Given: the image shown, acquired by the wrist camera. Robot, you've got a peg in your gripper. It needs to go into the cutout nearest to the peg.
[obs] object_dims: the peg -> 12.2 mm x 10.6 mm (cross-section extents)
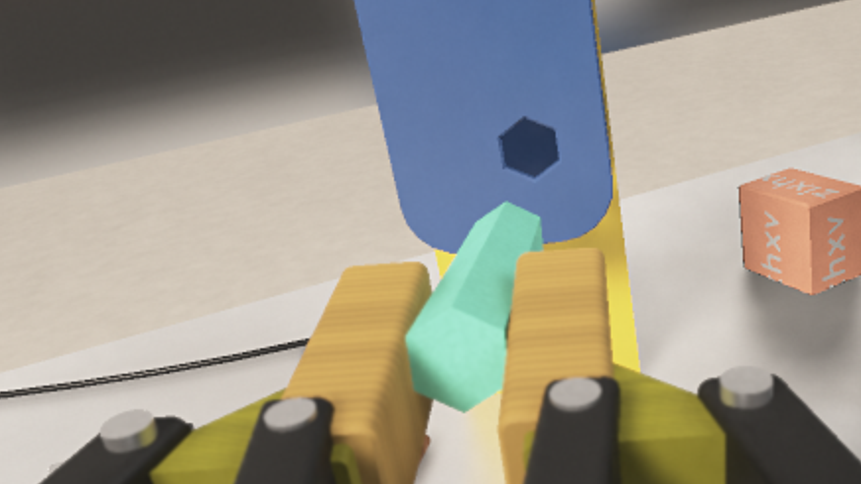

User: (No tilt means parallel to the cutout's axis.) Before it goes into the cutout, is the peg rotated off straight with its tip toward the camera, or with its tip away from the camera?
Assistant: It's rotated with its tip away from the camera.
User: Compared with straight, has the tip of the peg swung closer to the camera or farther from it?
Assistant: farther
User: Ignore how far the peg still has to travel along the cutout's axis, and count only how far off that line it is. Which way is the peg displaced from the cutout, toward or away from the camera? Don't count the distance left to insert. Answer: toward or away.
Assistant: toward
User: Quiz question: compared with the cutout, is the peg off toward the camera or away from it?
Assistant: Toward it
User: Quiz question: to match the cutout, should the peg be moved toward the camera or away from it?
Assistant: Away from it
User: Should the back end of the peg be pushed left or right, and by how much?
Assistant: Right, 2.9°
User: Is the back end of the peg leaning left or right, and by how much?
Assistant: Left, 2.9°
